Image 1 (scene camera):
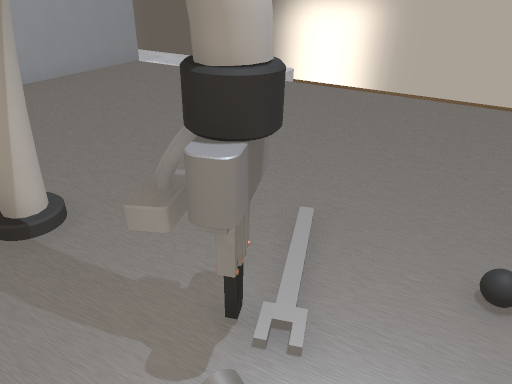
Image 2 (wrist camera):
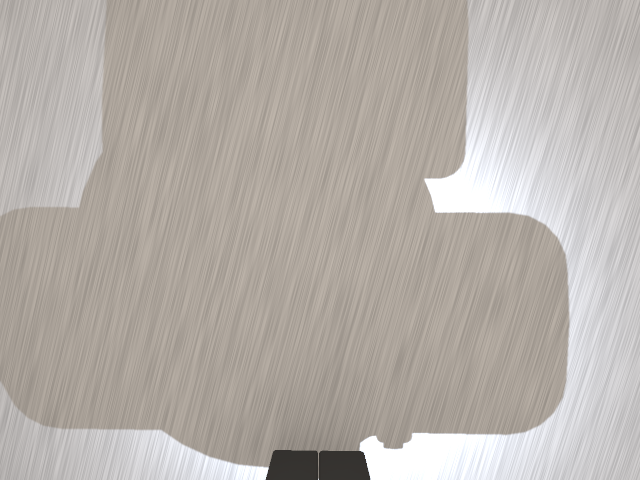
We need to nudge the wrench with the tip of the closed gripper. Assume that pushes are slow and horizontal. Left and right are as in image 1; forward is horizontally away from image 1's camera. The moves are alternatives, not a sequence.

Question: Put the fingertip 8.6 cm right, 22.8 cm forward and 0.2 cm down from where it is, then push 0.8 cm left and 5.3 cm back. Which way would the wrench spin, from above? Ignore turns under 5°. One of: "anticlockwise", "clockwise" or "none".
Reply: none

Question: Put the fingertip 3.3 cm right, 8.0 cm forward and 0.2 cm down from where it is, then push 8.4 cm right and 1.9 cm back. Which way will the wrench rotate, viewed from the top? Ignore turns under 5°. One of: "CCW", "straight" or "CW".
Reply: CW

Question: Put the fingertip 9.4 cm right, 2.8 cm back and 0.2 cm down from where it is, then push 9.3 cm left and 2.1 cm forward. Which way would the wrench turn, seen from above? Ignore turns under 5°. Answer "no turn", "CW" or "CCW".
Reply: CW

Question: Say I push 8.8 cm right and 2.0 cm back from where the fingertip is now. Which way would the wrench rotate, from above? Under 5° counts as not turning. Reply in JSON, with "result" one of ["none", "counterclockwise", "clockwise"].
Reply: {"result": "counterclockwise"}

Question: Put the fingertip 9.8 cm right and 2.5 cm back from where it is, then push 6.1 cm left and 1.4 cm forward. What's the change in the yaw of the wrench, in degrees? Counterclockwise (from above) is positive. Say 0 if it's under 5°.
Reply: -14
